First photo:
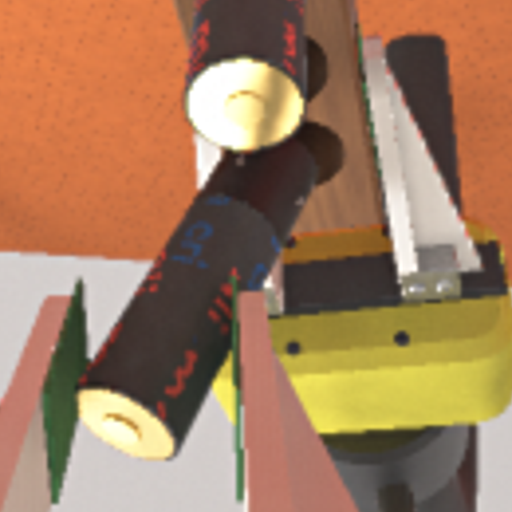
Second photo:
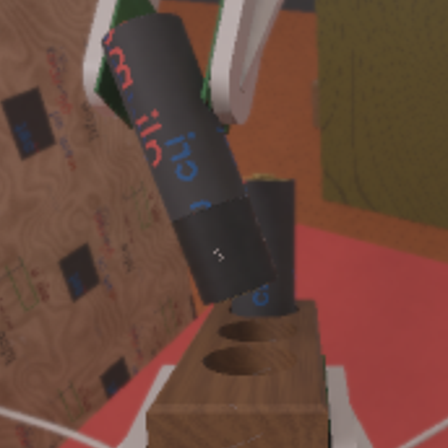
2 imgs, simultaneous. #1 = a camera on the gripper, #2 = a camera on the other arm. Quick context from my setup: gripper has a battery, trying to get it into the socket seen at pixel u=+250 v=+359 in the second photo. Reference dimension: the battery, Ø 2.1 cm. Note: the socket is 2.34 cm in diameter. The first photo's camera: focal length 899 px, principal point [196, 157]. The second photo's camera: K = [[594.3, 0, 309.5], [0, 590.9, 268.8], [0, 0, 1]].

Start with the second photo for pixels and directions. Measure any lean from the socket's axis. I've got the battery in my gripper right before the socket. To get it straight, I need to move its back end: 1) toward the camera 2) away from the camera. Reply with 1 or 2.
1
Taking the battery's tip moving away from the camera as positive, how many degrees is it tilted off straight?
-6°
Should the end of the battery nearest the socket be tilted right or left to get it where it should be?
left
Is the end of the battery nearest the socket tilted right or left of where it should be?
right
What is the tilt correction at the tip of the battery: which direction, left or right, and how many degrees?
Left, 20°
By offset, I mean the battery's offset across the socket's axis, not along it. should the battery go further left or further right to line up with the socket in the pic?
further right
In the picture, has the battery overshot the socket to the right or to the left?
It has overshot to the left.
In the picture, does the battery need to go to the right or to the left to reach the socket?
It needs to go to the right.
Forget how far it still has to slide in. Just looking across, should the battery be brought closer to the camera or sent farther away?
closer
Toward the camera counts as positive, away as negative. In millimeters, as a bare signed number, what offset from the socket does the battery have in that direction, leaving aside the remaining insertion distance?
-12.5
